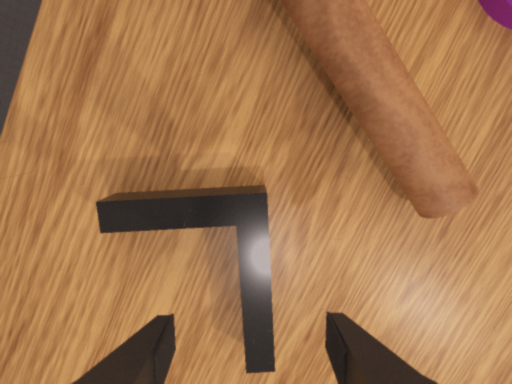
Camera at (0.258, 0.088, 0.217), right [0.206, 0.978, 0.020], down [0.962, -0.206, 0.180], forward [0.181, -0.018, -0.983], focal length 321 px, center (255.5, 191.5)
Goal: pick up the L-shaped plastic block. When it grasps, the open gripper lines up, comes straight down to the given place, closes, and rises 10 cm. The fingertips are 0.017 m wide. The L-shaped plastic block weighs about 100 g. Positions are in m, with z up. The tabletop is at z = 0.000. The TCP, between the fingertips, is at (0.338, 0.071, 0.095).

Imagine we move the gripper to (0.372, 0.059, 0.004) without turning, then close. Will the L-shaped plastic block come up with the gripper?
Yes

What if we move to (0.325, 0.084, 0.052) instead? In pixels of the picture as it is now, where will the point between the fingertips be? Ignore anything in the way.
(268, 256)

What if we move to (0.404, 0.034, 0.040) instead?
(214, 382)

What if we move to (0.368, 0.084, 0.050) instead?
(283, 325)

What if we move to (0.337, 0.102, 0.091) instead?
(320, 308)
